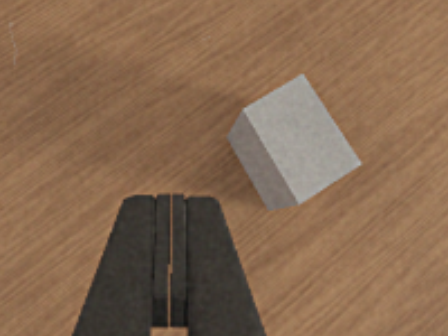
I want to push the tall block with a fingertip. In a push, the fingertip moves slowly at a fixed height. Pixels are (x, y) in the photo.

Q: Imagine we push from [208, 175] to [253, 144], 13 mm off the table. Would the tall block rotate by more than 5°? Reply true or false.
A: true
